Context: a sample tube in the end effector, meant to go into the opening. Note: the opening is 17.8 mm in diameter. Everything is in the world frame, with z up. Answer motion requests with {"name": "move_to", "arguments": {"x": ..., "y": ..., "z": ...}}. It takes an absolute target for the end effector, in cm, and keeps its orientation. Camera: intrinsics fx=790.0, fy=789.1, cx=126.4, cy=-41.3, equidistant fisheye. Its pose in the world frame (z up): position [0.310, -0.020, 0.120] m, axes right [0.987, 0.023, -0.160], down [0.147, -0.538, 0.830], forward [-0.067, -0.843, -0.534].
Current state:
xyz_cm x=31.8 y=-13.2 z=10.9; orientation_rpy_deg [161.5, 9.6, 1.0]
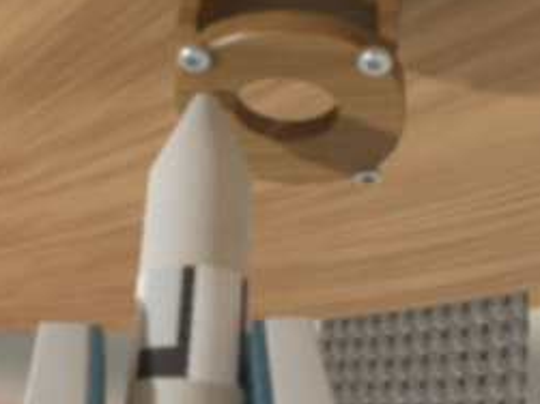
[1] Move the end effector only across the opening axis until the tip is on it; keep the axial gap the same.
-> {"name": "move_to", "arguments": {"x": 33.1, "y": -13.3, "z": 11.0}}
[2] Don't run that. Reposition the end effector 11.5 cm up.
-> {"name": "move_to", "arguments": {"x": 31.8, "y": -13.2, "z": 22.4}}
